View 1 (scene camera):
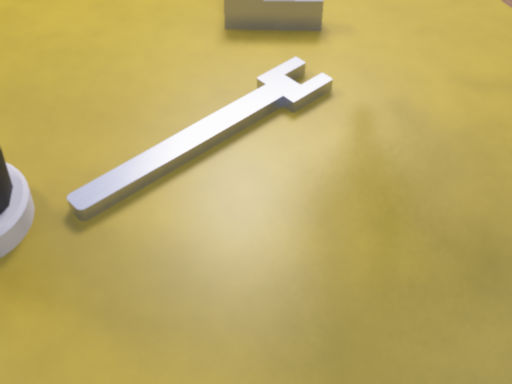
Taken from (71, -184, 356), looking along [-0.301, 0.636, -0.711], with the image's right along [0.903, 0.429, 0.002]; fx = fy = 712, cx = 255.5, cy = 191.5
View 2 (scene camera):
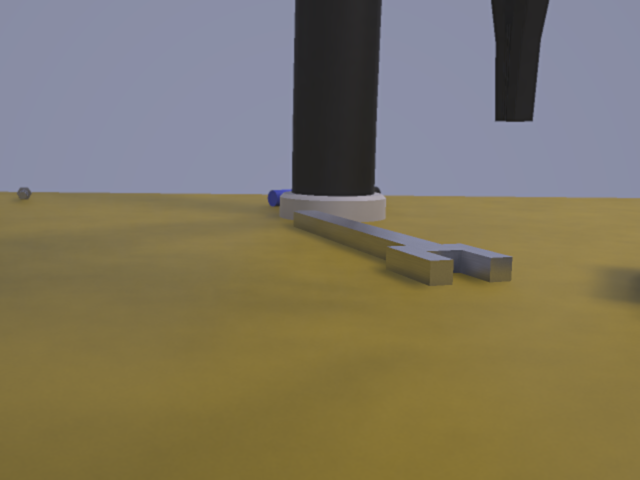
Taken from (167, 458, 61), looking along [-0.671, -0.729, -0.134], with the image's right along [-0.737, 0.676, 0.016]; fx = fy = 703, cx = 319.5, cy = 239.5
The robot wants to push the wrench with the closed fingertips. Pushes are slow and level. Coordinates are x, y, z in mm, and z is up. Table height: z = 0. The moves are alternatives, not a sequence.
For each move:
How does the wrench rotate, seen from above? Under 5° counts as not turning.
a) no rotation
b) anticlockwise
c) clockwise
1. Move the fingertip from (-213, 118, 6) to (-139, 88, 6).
b
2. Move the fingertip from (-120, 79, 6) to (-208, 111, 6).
c
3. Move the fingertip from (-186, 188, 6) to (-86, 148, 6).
b
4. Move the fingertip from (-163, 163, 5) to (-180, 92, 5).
a
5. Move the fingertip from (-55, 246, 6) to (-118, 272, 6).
b
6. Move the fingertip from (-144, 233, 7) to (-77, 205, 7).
c
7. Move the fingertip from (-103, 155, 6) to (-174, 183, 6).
c
